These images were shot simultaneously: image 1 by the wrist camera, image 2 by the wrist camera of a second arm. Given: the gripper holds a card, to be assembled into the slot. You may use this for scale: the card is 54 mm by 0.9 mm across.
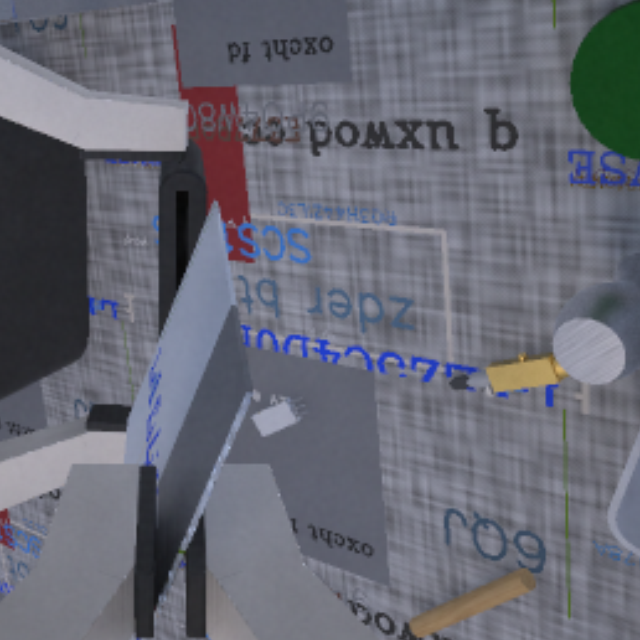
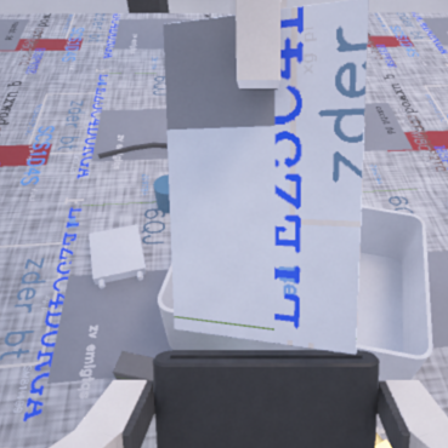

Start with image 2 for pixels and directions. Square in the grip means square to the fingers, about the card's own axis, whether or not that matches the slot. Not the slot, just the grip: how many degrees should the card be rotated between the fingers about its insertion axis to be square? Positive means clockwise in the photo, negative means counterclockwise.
-20°
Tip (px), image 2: [258, 340]
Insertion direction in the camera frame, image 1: [-0.02, -0.26, 0.96]
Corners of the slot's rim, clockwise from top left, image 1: [176, 191], [188, 191], [186, 424], [175, 424]
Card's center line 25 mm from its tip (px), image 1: [171, 364]
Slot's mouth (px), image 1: [181, 312]
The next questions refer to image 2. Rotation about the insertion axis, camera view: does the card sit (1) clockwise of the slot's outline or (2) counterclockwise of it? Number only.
1
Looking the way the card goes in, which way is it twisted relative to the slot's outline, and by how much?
Clockwise, 20°
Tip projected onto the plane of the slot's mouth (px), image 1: [171, 303]
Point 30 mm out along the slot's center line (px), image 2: [265, 254]
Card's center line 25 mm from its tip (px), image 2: [258, 253]
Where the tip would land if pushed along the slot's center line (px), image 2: [259, 360]
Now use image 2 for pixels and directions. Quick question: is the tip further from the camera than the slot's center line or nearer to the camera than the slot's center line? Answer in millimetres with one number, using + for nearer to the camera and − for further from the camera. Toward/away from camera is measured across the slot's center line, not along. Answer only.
2.3
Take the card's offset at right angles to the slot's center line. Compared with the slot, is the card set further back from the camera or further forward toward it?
Further forward
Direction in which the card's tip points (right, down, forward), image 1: [-0.02, -0.26, 0.96]
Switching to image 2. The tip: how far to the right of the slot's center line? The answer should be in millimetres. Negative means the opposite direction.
-2.0
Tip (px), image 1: [171, 313]
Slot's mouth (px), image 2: [265, 356]
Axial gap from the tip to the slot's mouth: 5.8 mm
